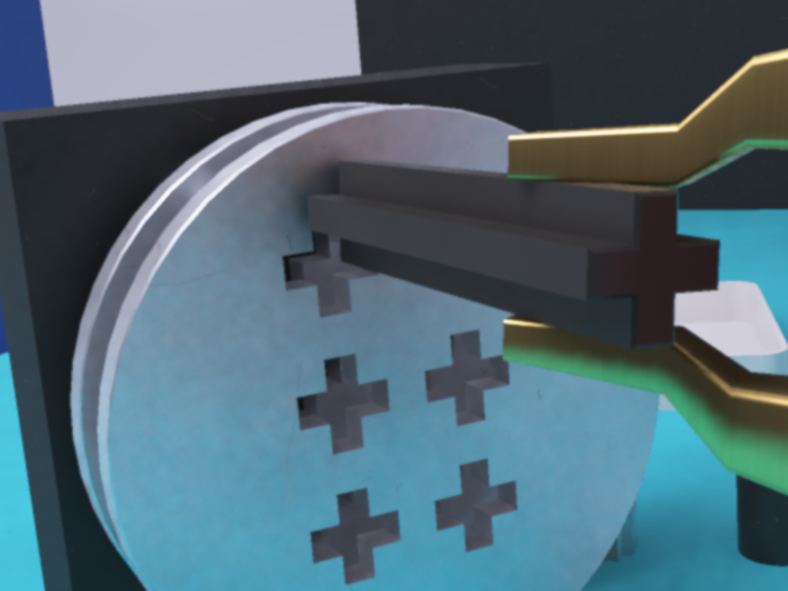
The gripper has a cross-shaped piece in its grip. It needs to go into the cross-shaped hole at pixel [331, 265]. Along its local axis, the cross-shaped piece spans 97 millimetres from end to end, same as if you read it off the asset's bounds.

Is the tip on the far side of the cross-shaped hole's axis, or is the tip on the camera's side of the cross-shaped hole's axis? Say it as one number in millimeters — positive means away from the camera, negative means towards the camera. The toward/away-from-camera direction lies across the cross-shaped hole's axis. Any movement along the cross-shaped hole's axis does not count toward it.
0.2

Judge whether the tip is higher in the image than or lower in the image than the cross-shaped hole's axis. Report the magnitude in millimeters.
11.2 mm higher

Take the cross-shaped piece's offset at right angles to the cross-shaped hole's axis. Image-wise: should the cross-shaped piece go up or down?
Down

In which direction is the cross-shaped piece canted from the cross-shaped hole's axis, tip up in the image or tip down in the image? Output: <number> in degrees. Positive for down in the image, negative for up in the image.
0.6

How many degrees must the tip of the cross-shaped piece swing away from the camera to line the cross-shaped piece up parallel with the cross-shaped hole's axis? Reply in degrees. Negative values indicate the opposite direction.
-2.4

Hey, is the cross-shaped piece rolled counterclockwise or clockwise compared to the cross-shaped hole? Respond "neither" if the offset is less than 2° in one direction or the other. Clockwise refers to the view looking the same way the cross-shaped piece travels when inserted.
Clockwise

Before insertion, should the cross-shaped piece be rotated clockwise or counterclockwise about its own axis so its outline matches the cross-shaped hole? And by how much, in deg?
5.2° counterclockwise
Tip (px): [353, 210]
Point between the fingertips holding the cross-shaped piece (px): [518, 246]
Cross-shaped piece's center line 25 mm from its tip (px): [408, 221]
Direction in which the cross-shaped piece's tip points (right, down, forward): [-0.38, -0.15, 0.91]
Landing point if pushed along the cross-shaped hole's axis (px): [348, 209]
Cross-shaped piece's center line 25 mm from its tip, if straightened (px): [413, 224]
